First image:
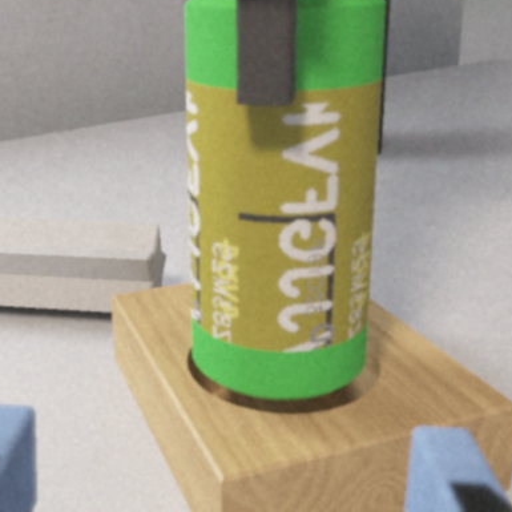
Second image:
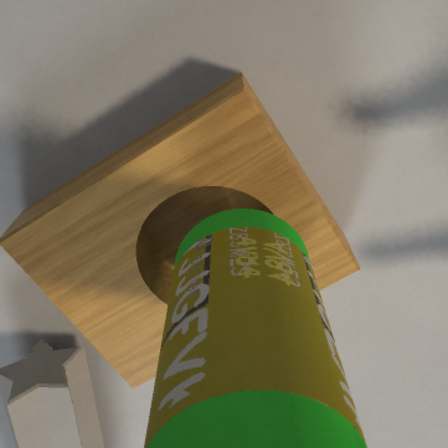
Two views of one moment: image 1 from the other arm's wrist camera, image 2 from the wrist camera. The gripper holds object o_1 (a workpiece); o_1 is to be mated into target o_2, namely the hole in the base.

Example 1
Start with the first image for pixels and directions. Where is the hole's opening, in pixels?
x=282, y=359
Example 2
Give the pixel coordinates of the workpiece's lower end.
x=277, y=356
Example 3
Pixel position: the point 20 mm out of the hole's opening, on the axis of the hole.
x=283, y=297
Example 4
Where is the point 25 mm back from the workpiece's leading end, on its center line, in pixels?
x=279, y=273
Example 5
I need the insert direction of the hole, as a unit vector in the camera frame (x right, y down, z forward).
[0.02, 0.96, 0.29]
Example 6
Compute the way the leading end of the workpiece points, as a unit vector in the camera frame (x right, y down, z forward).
[0.02, 0.96, 0.29]
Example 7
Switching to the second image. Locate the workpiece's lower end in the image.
x=242, y=265
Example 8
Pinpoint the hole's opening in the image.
x=211, y=255
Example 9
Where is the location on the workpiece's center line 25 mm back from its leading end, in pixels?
x=244, y=310
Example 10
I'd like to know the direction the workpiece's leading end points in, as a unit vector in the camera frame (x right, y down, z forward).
[-0.02, -0.34, 0.94]
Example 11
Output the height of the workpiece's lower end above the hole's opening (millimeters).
7
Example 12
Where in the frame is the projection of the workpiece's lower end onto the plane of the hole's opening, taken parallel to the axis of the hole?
x=241, y=255
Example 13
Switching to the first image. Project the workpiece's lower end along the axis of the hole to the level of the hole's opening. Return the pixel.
x=277, y=378
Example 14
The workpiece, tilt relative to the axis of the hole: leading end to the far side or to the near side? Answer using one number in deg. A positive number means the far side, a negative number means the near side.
0.0
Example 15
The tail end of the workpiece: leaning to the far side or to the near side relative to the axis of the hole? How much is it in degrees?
0.0 degrees
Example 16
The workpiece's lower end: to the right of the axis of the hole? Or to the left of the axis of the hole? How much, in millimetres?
1 mm left
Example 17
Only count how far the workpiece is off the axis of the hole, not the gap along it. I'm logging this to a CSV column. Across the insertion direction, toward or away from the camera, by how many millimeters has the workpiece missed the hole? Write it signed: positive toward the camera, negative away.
11
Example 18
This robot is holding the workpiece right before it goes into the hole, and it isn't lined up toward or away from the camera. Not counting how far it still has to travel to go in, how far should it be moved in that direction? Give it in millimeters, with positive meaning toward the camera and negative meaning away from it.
-11 mm
